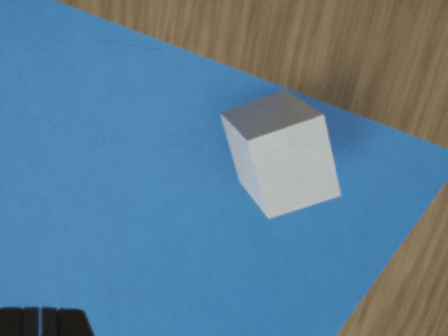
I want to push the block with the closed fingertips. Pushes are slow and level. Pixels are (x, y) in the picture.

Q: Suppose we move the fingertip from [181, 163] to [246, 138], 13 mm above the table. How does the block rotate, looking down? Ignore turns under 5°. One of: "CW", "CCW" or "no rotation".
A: CW
